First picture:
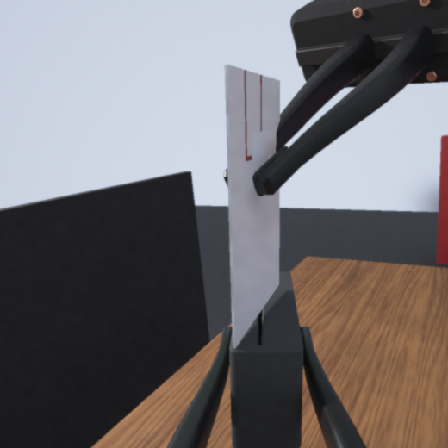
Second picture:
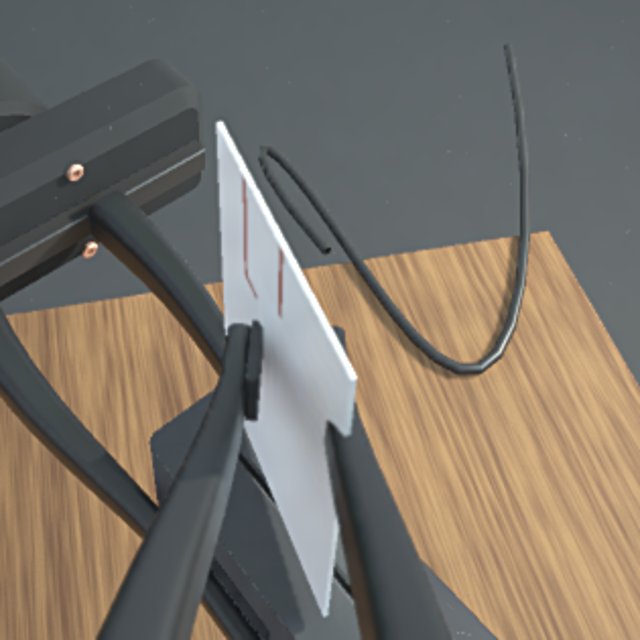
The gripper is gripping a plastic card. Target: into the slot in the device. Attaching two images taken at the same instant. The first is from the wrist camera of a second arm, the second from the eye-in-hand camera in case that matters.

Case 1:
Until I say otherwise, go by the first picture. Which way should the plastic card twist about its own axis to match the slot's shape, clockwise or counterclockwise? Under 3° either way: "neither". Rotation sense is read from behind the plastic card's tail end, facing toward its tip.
Counterclockwise
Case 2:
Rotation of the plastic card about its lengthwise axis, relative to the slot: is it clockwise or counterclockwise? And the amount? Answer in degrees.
Clockwise, 17°
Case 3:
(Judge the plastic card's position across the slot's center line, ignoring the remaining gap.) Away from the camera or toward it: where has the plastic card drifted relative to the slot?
Toward it
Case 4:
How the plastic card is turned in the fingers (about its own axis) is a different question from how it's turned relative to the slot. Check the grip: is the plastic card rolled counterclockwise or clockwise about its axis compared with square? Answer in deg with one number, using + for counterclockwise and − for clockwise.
+24
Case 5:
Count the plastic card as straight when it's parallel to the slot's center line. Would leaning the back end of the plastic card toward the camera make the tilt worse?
Yes
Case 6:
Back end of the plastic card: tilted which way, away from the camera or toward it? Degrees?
Toward the camera, 2°
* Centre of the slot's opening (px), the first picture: [260, 309]
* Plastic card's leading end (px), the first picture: [259, 311]
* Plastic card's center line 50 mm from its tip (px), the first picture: [258, 182]
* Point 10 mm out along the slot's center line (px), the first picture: [260, 285]
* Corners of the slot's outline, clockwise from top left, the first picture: [260, 285], [262, 285], [261, 342], [257, 342]
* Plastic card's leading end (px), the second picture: [273, 490]
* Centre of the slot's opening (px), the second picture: [284, 510]
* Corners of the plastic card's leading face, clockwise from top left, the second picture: [229, 391], [233, 390], [324, 608], [320, 610]
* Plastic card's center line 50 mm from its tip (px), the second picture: [275, 362]
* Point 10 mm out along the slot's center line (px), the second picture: [286, 489]
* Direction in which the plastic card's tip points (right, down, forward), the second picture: [-0.03, 0.75, 0.66]
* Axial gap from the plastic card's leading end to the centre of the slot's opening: 0.0011 m
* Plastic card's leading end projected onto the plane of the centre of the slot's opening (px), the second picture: [272, 492]
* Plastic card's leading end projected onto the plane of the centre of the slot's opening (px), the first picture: [259, 314]
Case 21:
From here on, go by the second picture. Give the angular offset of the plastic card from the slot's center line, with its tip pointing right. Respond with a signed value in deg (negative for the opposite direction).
+1
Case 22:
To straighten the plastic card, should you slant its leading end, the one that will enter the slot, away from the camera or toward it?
away
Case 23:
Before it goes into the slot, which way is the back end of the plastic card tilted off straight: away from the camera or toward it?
The back end is tilted 2° away from the camera.
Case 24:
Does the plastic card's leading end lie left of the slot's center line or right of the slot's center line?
Left
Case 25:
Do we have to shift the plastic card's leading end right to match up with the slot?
Yes
